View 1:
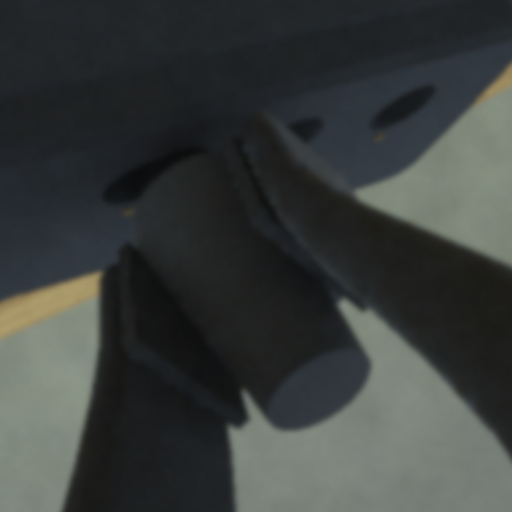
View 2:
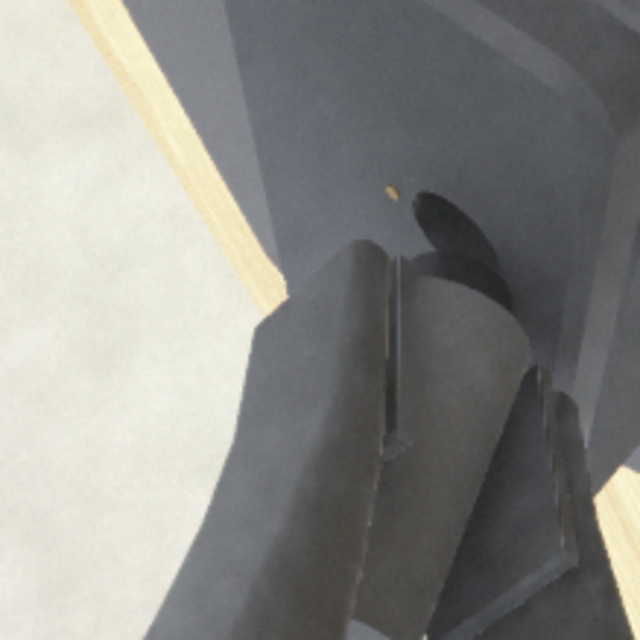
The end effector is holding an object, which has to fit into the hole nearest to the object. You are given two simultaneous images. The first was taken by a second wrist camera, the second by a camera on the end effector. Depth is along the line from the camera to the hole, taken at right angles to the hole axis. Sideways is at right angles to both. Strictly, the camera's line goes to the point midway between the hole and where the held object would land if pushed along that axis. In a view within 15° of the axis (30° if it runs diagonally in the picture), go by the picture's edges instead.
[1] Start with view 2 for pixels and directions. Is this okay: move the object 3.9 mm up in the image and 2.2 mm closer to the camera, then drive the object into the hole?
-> Not yet. Tilt the object's rear end 22 deg up in the image and 17 deg farther from the camera, pivoting on its tip. Then make that move, and push it straight in.

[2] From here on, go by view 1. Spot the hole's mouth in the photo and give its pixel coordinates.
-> (145, 181)

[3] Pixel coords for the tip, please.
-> (181, 183)

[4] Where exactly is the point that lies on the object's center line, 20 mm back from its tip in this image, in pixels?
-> (243, 276)

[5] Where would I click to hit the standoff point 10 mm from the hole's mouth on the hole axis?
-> (173, 242)

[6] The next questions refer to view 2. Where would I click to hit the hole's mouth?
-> (456, 238)

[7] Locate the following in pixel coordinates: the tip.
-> (457, 287)

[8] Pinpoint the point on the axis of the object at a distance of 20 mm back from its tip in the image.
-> (405, 444)

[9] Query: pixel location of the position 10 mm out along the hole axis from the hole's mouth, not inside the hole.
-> (393, 297)

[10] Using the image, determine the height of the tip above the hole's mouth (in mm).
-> 3.0

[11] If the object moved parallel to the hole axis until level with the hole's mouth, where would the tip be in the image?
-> (474, 269)

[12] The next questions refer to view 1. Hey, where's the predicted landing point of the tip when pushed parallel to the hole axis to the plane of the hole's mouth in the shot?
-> (172, 165)

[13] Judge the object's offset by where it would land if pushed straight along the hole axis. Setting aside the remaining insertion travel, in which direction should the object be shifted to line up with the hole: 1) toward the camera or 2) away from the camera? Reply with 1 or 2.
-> 2

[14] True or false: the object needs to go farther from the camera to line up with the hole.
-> True
